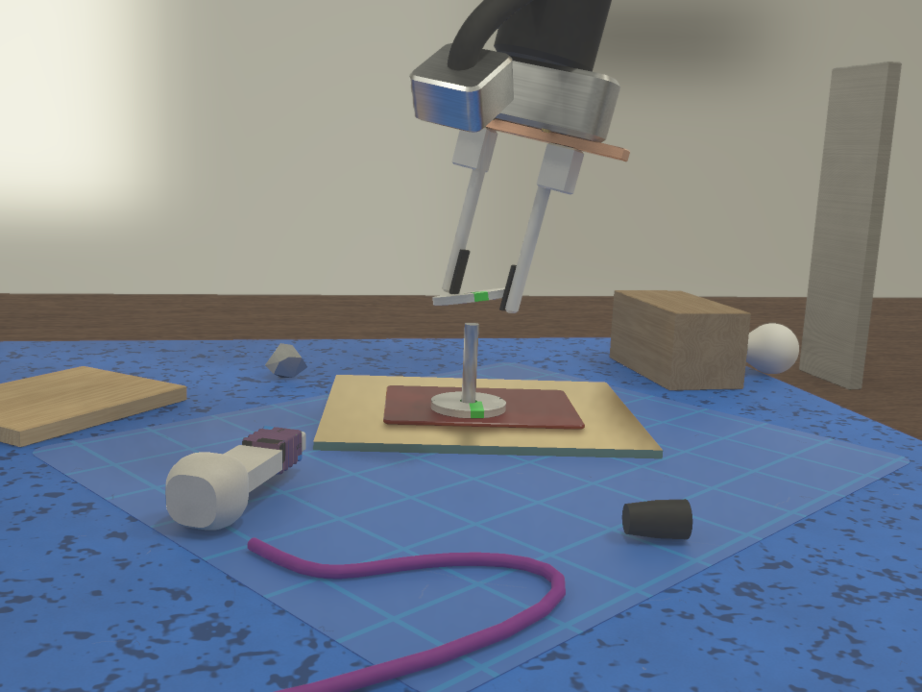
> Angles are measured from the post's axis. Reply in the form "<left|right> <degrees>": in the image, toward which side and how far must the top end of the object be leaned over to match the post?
right 9

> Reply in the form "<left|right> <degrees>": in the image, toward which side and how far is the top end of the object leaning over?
left 9

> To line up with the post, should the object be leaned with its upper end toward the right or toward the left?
Its upper end should be leaned toward the right.

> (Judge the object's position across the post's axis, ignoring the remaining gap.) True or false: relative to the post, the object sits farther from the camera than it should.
False

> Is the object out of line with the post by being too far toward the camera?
Yes

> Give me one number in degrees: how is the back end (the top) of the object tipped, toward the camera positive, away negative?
-6°

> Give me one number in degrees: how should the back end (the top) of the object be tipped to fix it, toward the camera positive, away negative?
+6°
